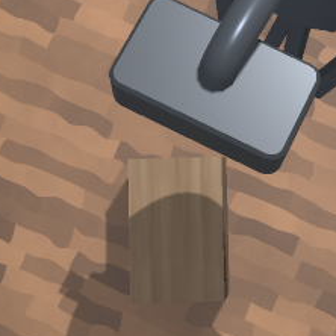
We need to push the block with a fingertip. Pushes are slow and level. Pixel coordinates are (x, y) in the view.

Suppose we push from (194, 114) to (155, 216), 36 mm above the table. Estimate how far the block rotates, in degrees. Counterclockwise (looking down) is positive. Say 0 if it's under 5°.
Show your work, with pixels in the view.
In the view, it goes mostly down.
The center of mass is at (180, 227).
The push's line passes left of the center of mass.
Pushing down, left of the center of mass, turns it counterclockwise.
Answer: 12
